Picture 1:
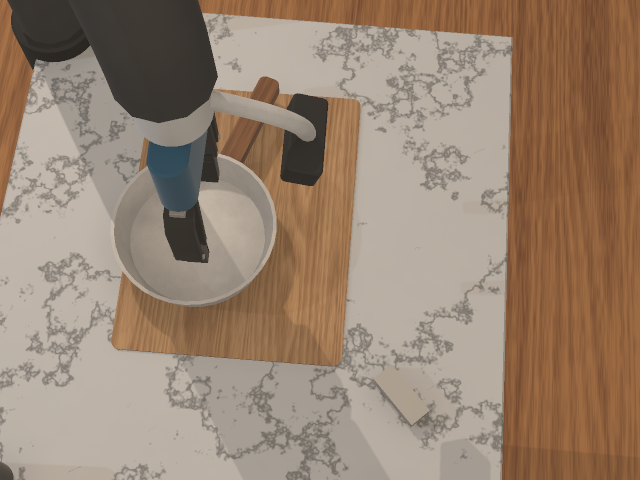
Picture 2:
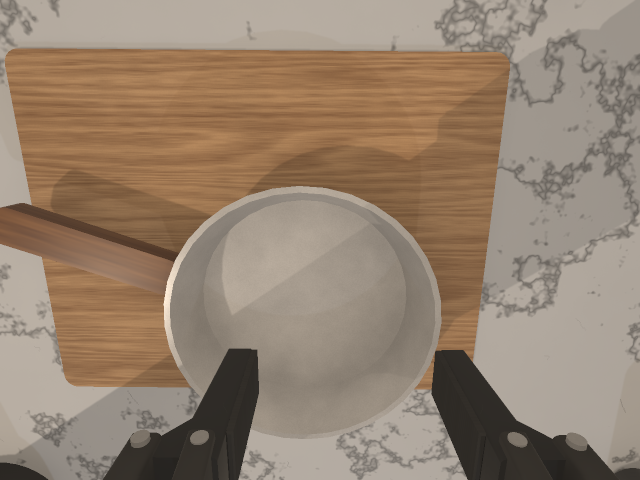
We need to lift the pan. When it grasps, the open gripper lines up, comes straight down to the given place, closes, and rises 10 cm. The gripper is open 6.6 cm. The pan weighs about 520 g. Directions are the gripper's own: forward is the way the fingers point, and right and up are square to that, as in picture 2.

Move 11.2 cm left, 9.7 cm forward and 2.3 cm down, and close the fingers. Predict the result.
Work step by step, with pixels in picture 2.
Open fingertips: (106, 310) and (210, 311)
Their height above the table: 1.6 cm
Way in: clear.
The fingers overlap it by 2.1 cm from their tips.
Width at the pads: 1.0 cm
Once gripped, the pads press on it about 10° from head-on.
Weight: about 520 g
Center of mass: (294, 302), 6.9 cm horizontally from the middle of where it's gripped
That's more twist than the pads can resist.
Answer: It swings in the fingers, since they grip too far from its center of mass.

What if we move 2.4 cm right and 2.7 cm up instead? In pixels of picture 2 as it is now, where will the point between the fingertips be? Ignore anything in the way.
(414, 306)

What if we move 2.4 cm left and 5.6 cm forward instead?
(292, 307)
